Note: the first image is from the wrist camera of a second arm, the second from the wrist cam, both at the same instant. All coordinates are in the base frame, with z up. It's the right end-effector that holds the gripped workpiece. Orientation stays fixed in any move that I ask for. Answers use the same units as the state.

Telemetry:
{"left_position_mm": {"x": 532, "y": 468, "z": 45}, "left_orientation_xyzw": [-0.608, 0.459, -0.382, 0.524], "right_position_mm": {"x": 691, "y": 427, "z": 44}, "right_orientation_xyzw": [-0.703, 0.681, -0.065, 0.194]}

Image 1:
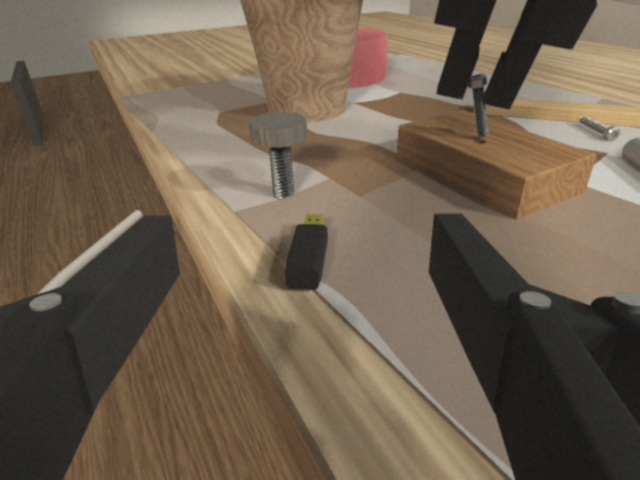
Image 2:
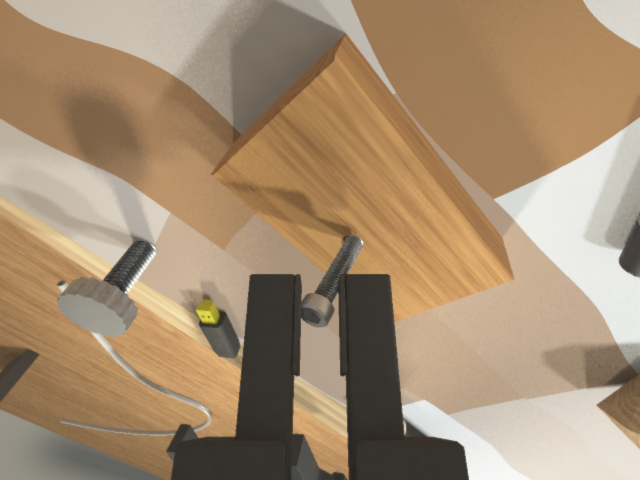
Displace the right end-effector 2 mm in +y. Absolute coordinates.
{"x": 691, "y": 429, "z": 44}

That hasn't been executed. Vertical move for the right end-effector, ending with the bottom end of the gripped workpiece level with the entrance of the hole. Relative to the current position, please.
{"x": 0, "y": 0, "z": -2}
